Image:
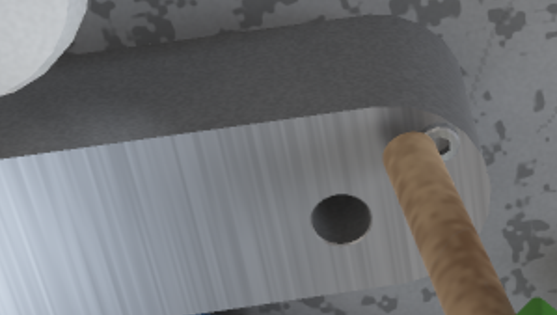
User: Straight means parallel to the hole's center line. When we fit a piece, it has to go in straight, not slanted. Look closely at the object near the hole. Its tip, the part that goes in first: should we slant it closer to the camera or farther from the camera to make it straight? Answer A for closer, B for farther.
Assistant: B
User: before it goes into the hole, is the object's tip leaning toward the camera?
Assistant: yes
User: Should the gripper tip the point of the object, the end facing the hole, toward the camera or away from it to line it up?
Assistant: Away from it
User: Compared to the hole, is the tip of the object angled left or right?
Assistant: Left.
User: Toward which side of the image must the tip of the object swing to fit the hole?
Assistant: Right
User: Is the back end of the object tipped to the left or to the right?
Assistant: right
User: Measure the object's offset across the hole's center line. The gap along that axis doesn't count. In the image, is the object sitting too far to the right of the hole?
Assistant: Yes
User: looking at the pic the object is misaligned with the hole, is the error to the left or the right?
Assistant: to the right
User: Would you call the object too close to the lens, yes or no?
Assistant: Yes
